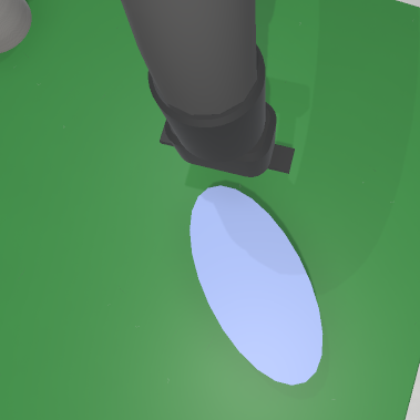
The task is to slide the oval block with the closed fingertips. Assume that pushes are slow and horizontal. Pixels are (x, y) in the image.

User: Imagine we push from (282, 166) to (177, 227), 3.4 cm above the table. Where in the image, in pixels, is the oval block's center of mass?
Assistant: (255, 280)

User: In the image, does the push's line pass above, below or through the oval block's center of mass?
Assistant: Above it

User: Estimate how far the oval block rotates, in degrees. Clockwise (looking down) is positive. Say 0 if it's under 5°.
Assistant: -34
